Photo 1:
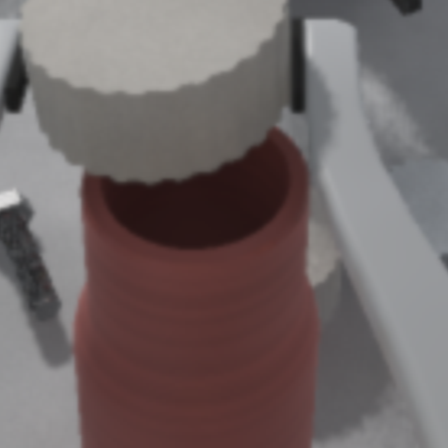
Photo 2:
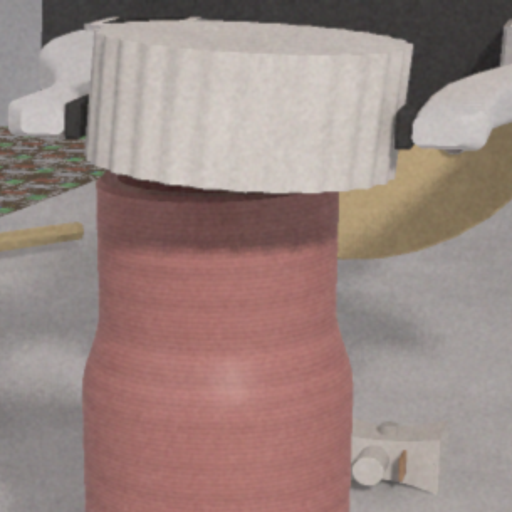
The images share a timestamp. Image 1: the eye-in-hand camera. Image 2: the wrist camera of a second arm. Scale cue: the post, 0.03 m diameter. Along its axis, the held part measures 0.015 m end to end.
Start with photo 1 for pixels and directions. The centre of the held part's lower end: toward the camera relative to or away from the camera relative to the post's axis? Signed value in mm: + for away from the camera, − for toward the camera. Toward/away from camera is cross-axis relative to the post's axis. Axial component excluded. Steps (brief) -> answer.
Photo 1: bottom at (165, 87), post at (196, 176)
Photo 2: bottom at (237, 163), post at (216, 173)
Let g be the gap along the axis, d the offset away from photo 1's camera, and s the offset to the right in photo 1
s ≈ -4.0 mm
In photo 1 it looks 12.1 mm out along the axis: 0.72 g + 0.69 d + 0.01 s = 12.1
In photo 2 it looks 1.1 mm out along the axis: 0.98 g - 0.18 d + 0.02 s = 1.1
Solving: g = 3.7 mm, d = 13.7 mm
Final answer: 13.7
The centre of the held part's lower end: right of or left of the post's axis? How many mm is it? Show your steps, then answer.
Bottom at (165, 87), post at (196, 176)
Gap along the axis ≈ 3.7 mm
Pushed straight on, it lands at (165, 108)
Its miss has a component of 29.4 px left
Scale that way ≈ 7.41 px/mm
Offset = 29.4 / 7.41 = 4.0 mm
Final answer: left, 4.0 mm
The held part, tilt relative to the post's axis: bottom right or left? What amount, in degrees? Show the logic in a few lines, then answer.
Bottom at (165, 87)
10 mm back along its center line: (157, 30)
If it were straight, that would be at (164, 28)
The difference has a component of 6.9 px left
At about 7.46 px/mm, that's 6.9 / 7.46 = 0.9 mm
Its upper end leans asin(0.9 / 10) = 5° that way, so its bottom points right
Final answer: right, 5 degrees
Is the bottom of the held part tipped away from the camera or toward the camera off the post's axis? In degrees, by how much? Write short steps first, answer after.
Bottom at (165, 87)
10 mm back along its center line: (157, 30)
If it were straight, that would be at (164, 28)
The difference has a component of 0.9 px toward the camera
At about 4.49 px/mm, that's 0.9 / 4.49 = 0.2 mm
Its upper end leans asin(0.2 / 10) = 1° that way, so its bottom points away from the camera
Final answer: away, 1 degree
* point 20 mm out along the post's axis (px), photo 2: (216, 10)
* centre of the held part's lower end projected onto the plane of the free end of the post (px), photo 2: (237, 194)
